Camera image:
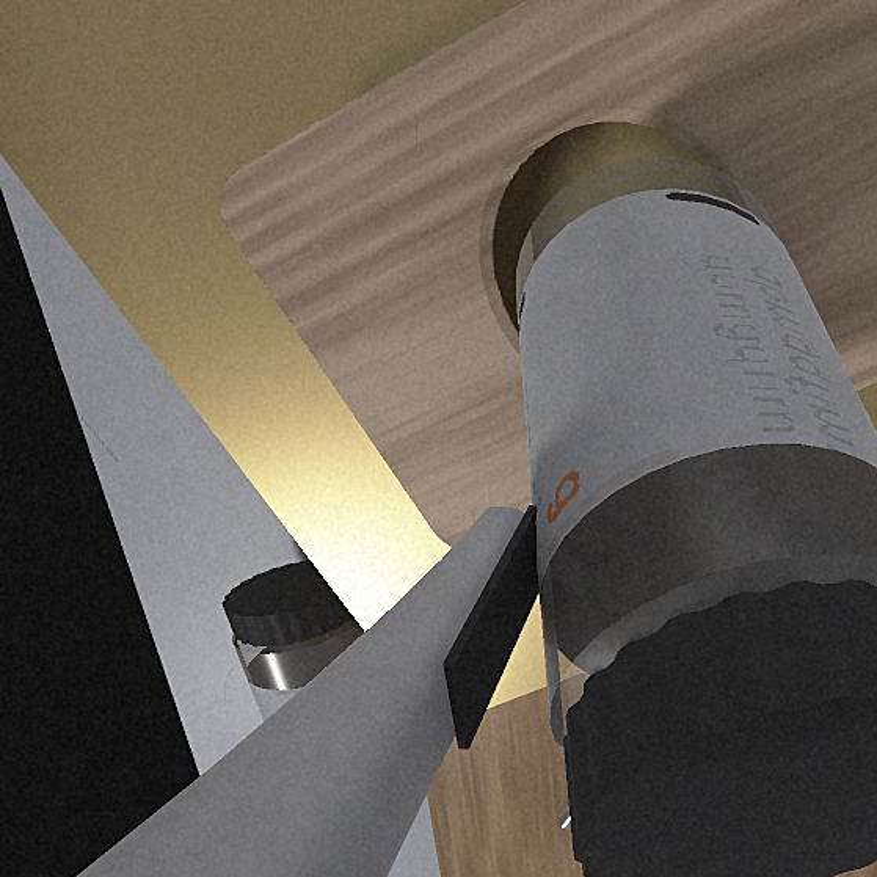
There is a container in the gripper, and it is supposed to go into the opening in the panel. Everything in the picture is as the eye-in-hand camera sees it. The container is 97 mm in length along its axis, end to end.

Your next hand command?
Tilt the container's tail end 15° to the left and 23° toward the top of the picture, pivoting on its leading end. Shift the container 7.3 mm to the left and 1.6 mm toward the top of the picture. Then guide it straight in.
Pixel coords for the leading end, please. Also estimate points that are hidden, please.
(653, 287)
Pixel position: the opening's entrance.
(621, 270)
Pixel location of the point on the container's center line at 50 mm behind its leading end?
(709, 488)
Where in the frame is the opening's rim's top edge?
(611, 121)
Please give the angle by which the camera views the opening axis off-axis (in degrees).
13°
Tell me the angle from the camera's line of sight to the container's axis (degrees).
32°
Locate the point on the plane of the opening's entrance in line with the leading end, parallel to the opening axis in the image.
(661, 279)
